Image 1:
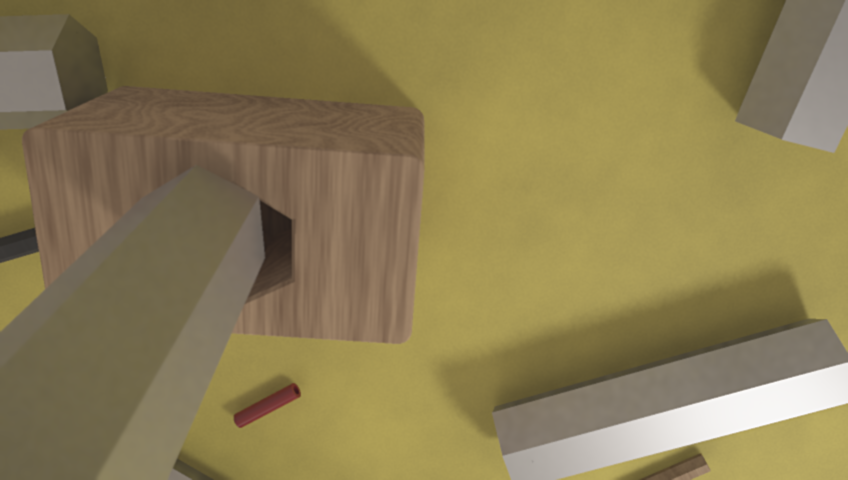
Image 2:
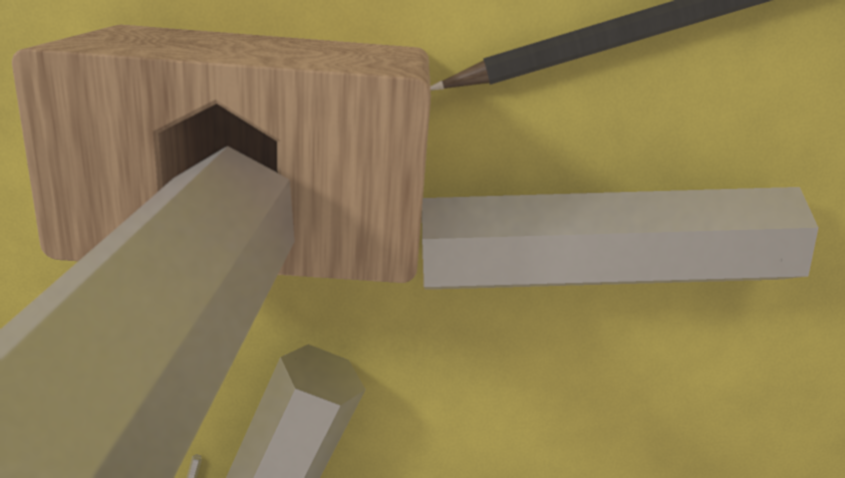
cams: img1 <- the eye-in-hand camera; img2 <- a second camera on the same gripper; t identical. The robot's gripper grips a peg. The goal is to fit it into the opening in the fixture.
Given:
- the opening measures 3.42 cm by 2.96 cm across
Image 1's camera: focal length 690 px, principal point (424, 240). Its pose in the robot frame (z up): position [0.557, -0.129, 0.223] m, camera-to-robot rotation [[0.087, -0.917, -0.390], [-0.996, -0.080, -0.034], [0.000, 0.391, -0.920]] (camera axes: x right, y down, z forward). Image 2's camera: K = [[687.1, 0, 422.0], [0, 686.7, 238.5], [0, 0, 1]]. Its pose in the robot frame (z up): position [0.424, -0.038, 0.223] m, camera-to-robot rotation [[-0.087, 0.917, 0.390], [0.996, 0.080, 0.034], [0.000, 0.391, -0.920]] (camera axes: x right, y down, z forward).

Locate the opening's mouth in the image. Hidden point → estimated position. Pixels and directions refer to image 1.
(235, 246)

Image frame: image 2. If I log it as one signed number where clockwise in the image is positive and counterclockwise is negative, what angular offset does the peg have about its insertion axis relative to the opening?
-4°

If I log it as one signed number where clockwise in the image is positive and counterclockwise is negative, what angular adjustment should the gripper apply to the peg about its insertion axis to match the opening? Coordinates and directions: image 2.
4°

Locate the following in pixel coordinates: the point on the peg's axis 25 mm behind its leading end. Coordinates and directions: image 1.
(174, 270)

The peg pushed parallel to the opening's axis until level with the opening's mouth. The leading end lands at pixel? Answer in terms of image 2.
(241, 200)

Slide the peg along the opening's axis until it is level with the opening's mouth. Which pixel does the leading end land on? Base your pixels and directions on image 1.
(212, 218)

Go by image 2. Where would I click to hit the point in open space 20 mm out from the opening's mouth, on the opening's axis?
(194, 197)

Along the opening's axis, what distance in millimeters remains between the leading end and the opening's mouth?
6.9 mm

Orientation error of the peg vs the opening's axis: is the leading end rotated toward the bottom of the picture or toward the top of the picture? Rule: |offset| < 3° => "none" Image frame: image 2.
none

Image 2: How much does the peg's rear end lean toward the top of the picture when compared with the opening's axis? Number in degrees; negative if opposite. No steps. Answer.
-1

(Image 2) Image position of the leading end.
(235, 210)

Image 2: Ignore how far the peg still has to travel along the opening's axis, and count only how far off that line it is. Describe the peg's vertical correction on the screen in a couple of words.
Move it up

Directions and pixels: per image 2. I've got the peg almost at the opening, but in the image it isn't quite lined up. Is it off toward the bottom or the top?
bottom

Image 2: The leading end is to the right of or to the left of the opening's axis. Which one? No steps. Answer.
right

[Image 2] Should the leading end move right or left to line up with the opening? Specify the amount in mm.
5.1 mm left

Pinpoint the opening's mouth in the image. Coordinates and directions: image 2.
(218, 171)

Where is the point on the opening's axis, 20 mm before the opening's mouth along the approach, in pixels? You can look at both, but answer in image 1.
(214, 280)

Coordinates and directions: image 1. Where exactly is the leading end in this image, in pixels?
(204, 228)

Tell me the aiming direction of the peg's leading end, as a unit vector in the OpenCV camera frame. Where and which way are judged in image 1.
[-0.04, -0.38, 0.92]
